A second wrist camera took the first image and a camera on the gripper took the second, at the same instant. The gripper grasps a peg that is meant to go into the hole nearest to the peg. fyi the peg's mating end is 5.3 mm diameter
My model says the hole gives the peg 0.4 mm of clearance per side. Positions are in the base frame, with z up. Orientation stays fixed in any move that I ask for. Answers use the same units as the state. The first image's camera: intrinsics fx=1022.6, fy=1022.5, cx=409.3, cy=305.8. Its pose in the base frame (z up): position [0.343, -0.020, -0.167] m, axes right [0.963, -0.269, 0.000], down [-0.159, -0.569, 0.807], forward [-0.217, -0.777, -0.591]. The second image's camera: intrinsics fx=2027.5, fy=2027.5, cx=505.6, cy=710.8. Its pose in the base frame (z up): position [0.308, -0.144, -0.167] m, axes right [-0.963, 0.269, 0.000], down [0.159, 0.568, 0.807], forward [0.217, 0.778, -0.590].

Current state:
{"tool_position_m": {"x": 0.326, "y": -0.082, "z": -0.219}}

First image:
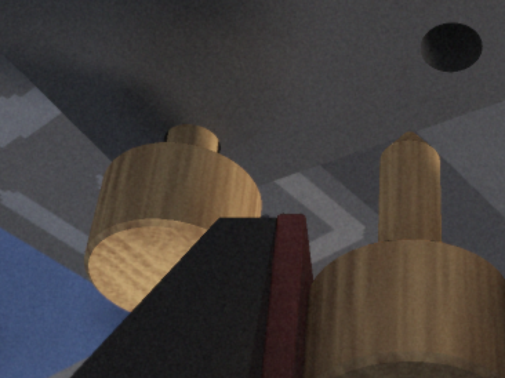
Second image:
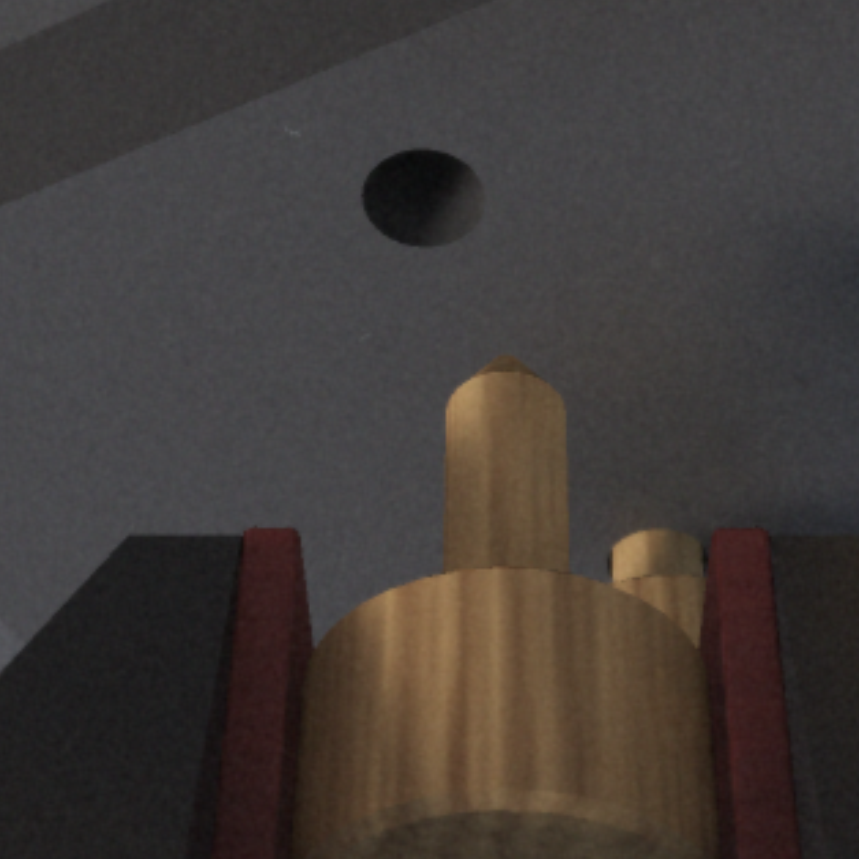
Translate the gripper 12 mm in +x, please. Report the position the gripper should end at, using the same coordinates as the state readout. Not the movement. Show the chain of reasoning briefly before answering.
Now at {"x": 0.326, "y": -0.082, "z": -0.219}
Move by {"x": 0.012, "y": 0.000, "z": 0.000}
x: 0.326 + 0.012 = 0.338
y: -0.082 + 0.000 = -0.082
z: -0.219 + 0.000 = -0.219
Answer: {"x": 0.338, "y": -0.082, "z": -0.219}
